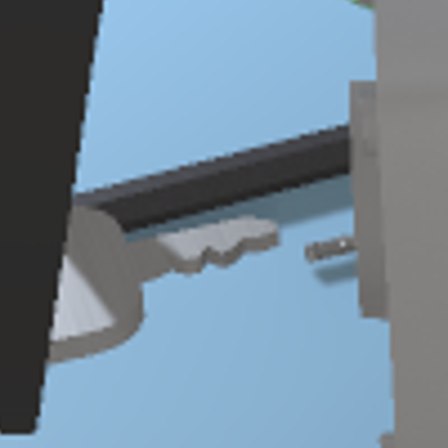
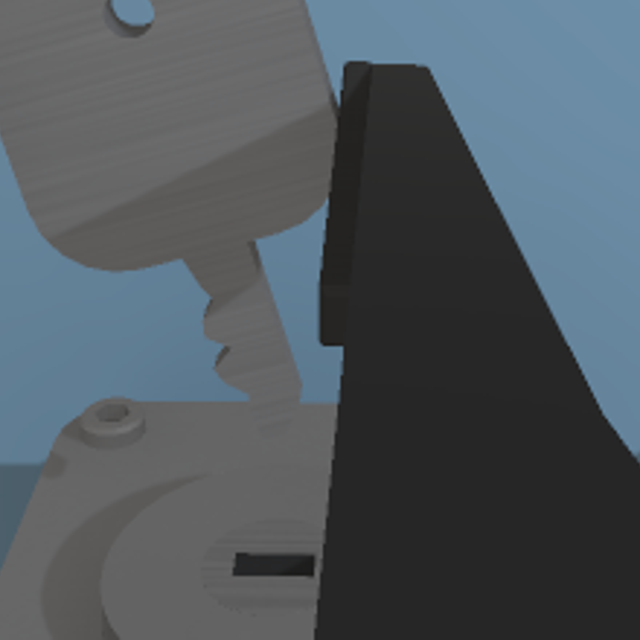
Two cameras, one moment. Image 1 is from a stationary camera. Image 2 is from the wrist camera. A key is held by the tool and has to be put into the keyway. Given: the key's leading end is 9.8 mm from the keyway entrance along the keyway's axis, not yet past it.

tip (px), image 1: [277, 233]
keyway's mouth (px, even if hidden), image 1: [355, 199]
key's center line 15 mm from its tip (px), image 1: [156, 260]
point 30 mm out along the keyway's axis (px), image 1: [107, 213]
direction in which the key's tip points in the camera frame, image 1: [0.94, -0.17, 0.29]
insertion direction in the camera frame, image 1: [1.00, -0.05, 0.05]
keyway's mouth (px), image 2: [274, 565]
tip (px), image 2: [276, 430]
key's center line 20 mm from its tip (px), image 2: [205, 221]
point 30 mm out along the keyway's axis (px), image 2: [268, 233]
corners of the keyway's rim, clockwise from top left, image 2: [235, 553], [316, 554], [314, 577], [231, 576]
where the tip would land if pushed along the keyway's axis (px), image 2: [278, 532]
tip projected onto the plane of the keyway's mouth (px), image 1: [357, 229]
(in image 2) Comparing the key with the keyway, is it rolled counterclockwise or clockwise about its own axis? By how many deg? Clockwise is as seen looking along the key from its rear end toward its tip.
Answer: 0°
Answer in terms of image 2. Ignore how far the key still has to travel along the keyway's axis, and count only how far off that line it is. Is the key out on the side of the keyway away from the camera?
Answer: Yes
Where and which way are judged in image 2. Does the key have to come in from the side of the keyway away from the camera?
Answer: Yes
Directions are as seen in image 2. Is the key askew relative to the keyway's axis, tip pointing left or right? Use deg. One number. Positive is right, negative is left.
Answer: 16
